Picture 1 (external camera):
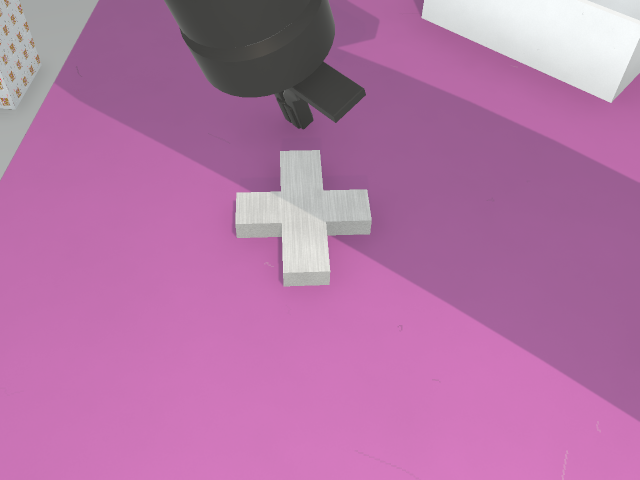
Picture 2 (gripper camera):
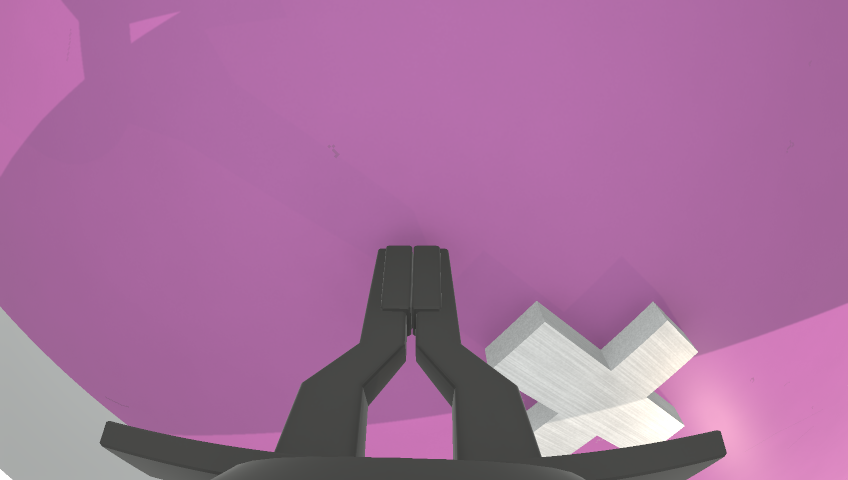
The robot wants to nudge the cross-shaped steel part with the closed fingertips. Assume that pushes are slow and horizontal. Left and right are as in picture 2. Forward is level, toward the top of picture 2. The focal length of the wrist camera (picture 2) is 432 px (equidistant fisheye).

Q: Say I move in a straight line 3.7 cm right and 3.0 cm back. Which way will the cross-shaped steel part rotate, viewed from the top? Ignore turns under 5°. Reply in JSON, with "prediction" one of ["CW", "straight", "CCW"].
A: {"prediction": "straight"}
